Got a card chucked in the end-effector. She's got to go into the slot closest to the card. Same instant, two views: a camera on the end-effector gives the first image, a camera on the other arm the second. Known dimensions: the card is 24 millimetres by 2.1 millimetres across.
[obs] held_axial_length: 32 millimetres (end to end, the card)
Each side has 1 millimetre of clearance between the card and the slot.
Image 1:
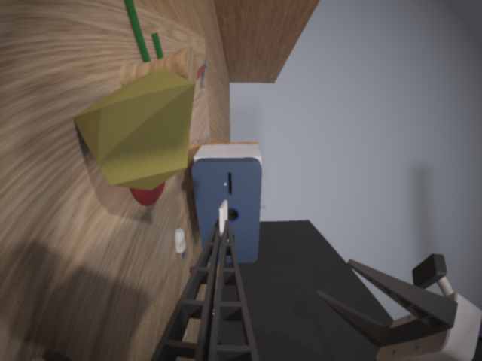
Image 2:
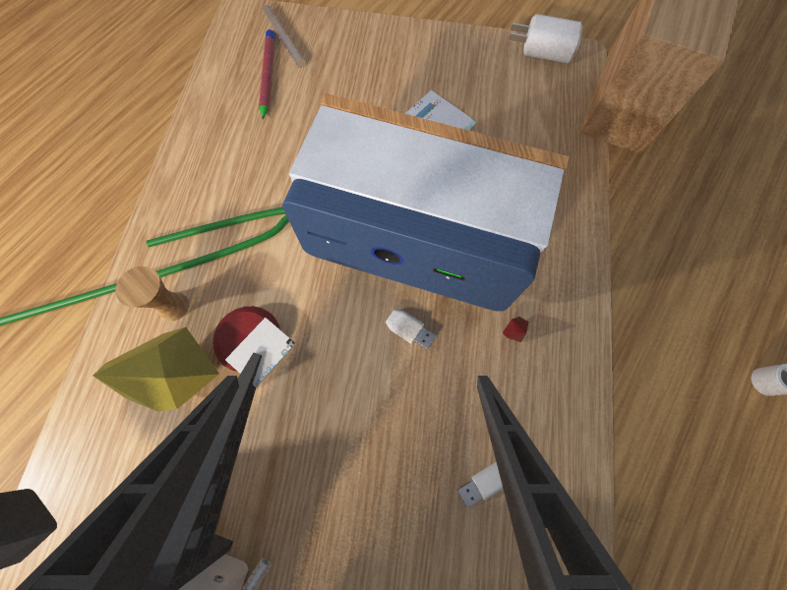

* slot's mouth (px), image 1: (229, 183)
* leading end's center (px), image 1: (225, 215)
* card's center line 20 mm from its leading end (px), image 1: (223, 222)
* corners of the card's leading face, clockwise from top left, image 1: (224, 200), (227, 200), (227, 230), (224, 230)
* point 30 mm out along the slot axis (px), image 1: (228, 198)
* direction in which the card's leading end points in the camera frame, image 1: [0.01, -0.07, 1.00]
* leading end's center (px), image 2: (280, 330)
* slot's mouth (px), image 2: (327, 238)
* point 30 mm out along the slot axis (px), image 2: (309, 280)
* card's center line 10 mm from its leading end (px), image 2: (268, 343)
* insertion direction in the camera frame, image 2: [0.30, -0.90, 0.31]
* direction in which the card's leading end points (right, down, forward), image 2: [0.63, -0.74, 0.24]
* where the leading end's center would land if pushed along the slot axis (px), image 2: (320, 236)
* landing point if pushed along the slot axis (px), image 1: (230, 180)

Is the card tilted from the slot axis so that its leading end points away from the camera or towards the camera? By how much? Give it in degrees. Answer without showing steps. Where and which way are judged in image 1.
21.2 degrees away

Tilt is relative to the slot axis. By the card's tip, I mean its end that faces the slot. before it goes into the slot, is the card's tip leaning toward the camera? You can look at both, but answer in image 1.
no

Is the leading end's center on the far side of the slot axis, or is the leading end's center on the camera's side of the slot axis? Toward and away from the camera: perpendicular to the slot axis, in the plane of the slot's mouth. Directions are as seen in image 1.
camera's side

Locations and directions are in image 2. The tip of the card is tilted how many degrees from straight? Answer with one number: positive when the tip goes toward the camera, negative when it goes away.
+7.7°

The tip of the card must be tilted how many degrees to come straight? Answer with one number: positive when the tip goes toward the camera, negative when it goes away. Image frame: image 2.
-7.7°
